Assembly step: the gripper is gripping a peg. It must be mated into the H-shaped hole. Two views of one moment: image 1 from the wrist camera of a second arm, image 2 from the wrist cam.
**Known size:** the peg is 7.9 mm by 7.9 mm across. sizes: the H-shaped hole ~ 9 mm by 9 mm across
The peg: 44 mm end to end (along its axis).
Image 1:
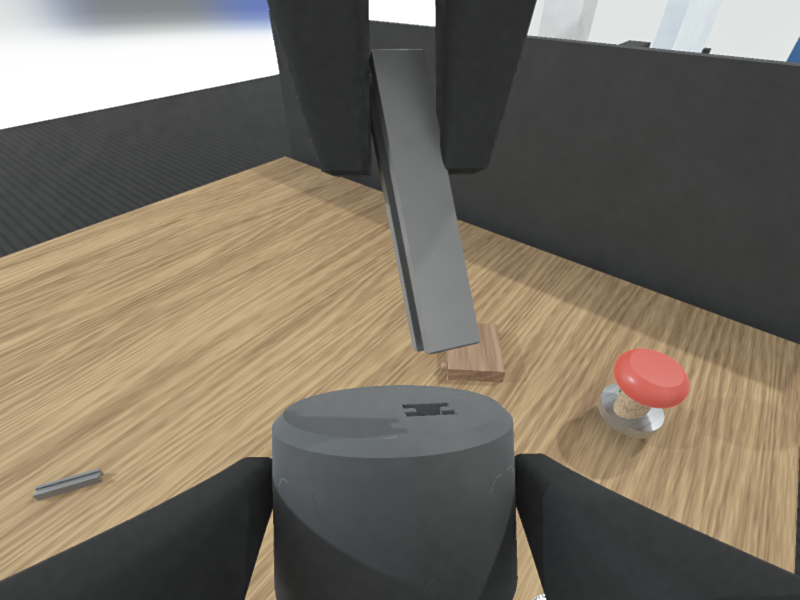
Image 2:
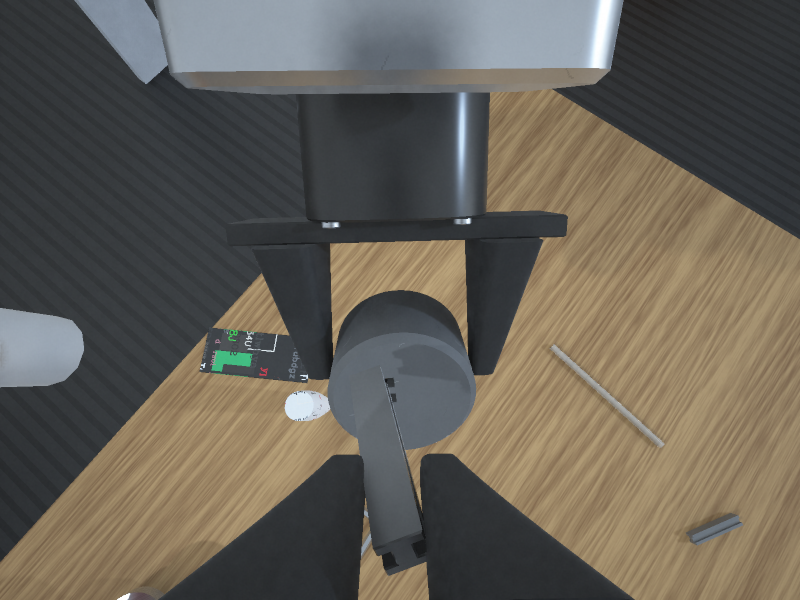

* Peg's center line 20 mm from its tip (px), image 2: [381, 441]
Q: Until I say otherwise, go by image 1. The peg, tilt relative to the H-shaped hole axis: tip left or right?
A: Right
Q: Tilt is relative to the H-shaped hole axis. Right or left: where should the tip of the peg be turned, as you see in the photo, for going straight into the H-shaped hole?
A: left
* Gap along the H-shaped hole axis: 12.5 mm
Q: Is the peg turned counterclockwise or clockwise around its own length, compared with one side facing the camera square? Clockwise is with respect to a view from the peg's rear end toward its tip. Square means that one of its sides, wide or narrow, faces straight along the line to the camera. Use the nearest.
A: Counterclockwise
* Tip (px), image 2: [369, 381]
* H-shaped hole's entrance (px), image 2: [379, 391]
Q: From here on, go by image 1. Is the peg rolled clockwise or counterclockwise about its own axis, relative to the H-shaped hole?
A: Counterclockwise
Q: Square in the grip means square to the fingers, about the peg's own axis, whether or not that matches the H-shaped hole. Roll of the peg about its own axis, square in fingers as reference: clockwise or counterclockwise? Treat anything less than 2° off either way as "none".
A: Counterclockwise
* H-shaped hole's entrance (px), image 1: [428, 408]
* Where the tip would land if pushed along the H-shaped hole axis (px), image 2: [371, 353]
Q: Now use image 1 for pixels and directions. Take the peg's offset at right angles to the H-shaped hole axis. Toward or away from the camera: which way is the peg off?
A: Toward the camera
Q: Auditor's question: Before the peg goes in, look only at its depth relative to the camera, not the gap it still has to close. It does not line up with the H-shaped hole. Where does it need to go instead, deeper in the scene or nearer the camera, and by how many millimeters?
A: Deeper in the scene, 13.4 mm
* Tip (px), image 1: [445, 347]
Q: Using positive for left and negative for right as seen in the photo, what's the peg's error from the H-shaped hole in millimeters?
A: -3.1 mm
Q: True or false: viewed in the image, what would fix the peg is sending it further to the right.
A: False
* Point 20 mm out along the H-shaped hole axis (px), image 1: [425, 299]
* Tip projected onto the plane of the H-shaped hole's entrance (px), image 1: [447, 430]
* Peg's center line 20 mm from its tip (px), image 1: [420, 217]
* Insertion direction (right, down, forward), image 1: [0.02, 1.00, -0.02]
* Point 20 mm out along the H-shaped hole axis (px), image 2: [378, 444]
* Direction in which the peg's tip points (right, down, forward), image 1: [0.19, 0.98, -0.01]
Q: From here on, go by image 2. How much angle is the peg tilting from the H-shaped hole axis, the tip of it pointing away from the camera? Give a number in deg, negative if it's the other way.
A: 1
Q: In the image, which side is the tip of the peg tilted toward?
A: Left
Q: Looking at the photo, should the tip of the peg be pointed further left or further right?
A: It should be pointed further right.
